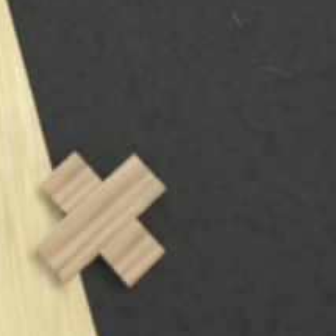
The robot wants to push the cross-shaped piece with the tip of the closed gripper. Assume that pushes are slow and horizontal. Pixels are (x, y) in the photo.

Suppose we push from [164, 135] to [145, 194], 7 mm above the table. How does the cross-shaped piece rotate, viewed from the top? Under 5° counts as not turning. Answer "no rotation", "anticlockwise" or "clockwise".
clockwise
